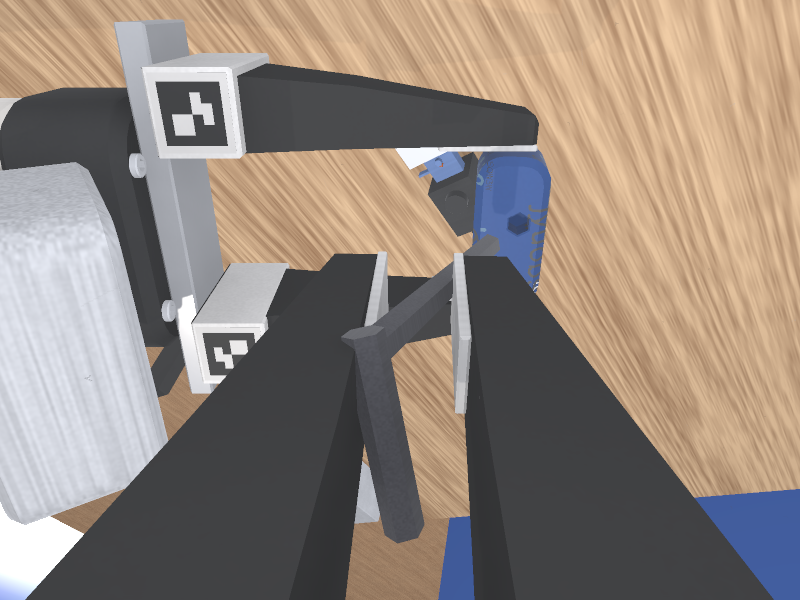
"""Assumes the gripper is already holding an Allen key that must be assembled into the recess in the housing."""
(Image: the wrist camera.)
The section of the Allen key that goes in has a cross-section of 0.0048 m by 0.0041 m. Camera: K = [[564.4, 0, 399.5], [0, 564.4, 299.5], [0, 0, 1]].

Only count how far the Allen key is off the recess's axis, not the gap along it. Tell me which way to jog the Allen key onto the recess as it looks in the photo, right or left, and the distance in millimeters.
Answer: Right, 6.3 millimeters
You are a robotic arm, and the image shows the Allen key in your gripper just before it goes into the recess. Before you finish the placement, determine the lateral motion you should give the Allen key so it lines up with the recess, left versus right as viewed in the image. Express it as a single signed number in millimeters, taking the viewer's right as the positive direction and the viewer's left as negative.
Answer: +6.3 mm
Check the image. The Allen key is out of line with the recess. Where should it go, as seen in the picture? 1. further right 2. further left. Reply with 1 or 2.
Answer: 1
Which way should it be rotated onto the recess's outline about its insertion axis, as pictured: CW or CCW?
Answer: CW
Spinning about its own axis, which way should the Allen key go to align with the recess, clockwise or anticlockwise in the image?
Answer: It should go clockwise.
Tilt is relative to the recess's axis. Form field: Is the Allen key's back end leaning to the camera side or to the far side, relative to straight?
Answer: The back end leans 12° to the camera side.
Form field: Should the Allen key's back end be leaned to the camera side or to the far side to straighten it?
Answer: The back end should be leaned 12° to the far side.
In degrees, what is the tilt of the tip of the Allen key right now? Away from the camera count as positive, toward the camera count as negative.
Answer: +12°
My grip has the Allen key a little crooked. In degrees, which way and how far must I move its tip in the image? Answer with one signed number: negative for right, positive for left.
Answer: 11°
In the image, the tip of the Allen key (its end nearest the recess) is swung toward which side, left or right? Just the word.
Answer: right
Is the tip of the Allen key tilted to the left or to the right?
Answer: The tip is tilted to the right.
